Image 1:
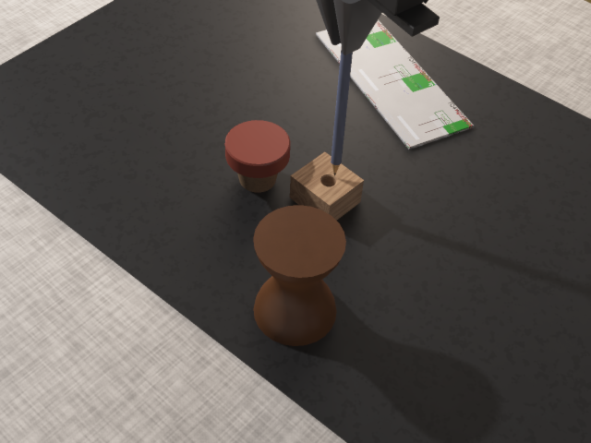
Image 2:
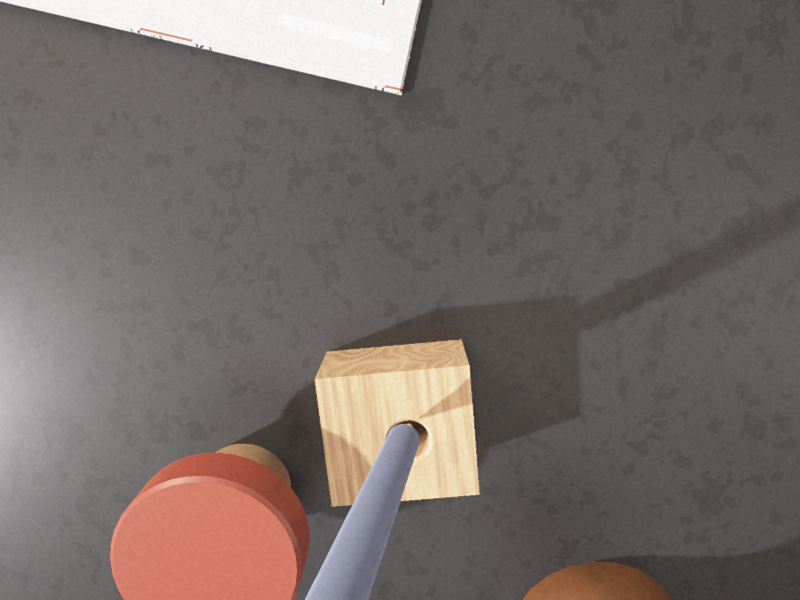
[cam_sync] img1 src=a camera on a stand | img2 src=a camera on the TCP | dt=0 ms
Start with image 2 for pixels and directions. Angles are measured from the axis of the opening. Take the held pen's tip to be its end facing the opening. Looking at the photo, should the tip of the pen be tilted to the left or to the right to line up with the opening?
To the left.
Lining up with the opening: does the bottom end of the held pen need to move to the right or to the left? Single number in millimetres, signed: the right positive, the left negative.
0
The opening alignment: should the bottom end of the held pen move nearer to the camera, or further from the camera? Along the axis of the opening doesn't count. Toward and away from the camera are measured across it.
further
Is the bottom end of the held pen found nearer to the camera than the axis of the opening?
yes
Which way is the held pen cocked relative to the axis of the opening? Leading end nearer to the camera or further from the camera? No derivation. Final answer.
further
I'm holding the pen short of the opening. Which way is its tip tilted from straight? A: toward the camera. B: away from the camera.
B
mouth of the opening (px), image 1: (328, 180)
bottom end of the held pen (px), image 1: (334, 175)
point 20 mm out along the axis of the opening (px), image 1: (330, 160)
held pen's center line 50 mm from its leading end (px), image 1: (340, 114)
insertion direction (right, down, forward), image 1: [-0.04, 0.64, 0.77]
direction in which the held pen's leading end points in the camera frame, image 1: [-0.05, 0.76, 0.65]
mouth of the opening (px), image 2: (409, 440)
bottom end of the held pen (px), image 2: (409, 424)
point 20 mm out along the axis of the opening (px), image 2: (409, 480)
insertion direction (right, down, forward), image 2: [0.01, -0.21, 0.98]
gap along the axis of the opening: 2 mm
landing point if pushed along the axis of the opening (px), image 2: (409, 421)
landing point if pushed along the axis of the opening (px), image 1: (334, 177)
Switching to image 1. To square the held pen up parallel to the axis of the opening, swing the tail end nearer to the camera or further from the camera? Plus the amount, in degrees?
nearer, 10°
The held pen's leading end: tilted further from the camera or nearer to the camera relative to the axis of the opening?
nearer
